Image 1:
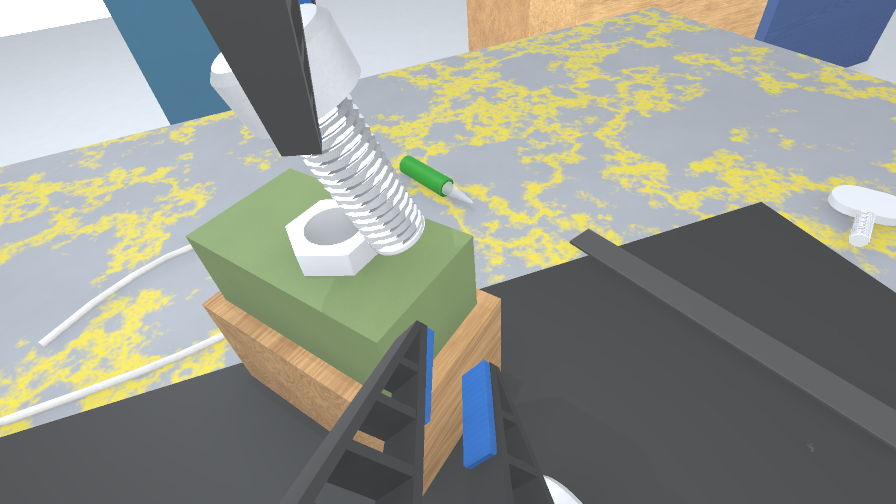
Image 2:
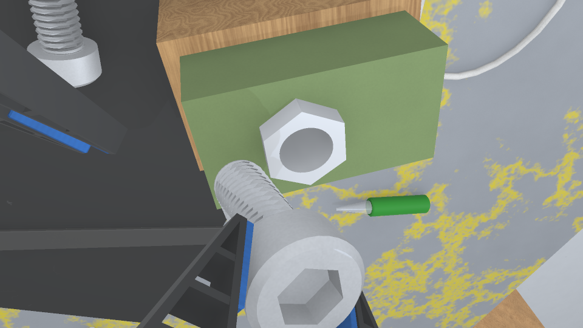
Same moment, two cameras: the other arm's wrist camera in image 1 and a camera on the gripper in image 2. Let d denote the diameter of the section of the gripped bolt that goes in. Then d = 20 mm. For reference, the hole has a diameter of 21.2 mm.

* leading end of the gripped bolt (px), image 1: (398, 233)
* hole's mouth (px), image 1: (333, 225)
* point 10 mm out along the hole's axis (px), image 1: (325, 202)
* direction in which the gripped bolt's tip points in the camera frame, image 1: [0.36, 0.61, 0.70]
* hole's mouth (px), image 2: (306, 151)
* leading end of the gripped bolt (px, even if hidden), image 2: (239, 183)
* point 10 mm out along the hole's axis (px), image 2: (313, 167)
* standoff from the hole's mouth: 4.7 mm
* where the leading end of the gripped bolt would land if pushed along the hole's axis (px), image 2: (237, 175)
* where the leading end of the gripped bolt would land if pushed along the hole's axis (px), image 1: (400, 244)

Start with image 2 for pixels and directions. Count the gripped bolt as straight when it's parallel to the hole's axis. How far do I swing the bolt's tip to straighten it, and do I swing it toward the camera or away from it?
13°, toward the camera

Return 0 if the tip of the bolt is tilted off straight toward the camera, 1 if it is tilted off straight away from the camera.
1

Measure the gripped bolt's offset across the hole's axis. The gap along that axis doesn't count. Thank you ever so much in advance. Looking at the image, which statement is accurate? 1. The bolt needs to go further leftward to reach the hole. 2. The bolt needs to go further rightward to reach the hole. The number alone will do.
2

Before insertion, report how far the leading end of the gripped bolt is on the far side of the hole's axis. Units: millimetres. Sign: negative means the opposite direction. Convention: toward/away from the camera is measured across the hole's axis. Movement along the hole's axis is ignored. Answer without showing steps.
1.8

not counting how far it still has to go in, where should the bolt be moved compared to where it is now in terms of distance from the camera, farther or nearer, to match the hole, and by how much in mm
nearer, 1.8 mm

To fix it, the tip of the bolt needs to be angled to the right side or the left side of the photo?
It needs to be angled to the right side.

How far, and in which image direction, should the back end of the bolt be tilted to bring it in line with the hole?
12° to the left
